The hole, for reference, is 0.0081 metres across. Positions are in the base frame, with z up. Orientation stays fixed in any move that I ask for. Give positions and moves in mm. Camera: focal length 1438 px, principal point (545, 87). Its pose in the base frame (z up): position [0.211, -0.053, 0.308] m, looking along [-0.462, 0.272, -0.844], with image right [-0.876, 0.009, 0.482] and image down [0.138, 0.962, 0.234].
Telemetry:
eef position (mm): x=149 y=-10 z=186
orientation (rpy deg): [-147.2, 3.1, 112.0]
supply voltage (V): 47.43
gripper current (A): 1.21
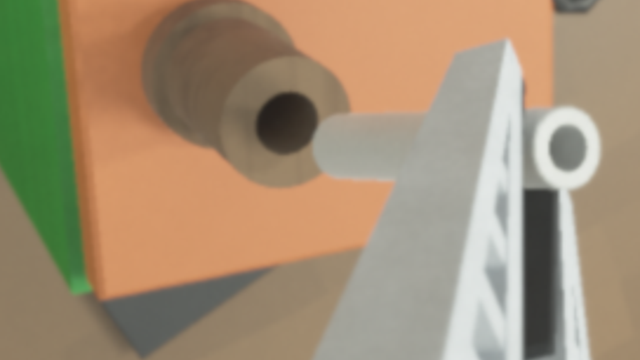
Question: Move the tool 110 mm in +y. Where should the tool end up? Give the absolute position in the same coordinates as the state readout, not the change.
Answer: x=149 y=100 z=186
